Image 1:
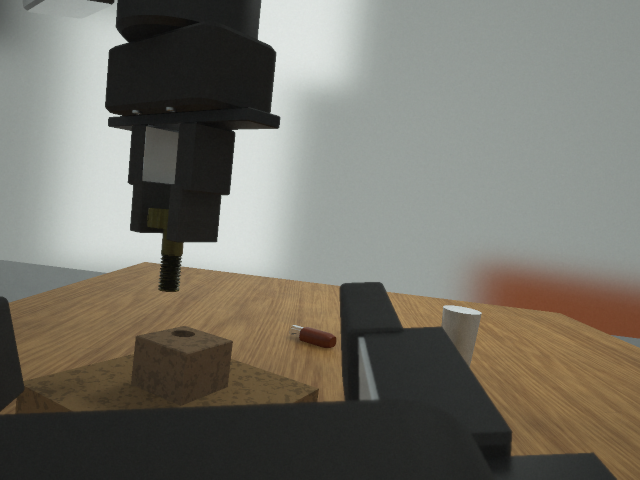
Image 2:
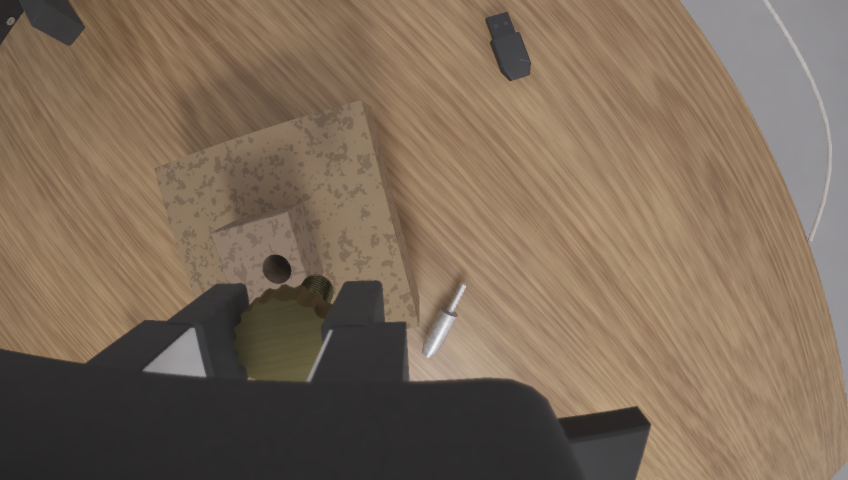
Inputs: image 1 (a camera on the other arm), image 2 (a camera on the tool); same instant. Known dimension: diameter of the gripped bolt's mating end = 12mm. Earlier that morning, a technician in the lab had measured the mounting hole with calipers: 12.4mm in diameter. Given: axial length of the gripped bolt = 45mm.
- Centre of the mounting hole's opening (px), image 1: (183, 333)
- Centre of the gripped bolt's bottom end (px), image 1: (168, 290)
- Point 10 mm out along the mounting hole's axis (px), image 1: (185, 315)
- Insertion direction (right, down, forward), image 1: [-0.12, 0.99, 0.07]
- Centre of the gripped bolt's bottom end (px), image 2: (317, 289)
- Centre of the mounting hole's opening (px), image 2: (276, 269)
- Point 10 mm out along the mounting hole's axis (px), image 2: (268, 277)
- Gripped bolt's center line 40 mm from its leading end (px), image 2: (290, 341)
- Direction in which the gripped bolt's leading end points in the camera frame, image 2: [-0.04, -0.23, 0.97]
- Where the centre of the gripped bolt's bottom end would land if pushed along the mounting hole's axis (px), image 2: (328, 273)
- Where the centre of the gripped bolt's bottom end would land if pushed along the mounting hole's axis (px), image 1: (165, 323)

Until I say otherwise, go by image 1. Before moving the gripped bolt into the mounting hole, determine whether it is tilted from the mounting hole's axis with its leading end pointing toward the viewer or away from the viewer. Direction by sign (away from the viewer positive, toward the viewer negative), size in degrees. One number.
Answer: -2

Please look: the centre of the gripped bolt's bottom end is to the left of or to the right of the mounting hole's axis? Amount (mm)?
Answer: Left, 10 mm

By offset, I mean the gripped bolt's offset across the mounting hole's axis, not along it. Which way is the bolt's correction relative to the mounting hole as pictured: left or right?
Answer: Right

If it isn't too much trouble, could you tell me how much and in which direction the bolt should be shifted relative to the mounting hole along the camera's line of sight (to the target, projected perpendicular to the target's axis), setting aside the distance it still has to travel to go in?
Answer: 19 mm toward the camera

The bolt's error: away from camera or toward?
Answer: Away from the camera.
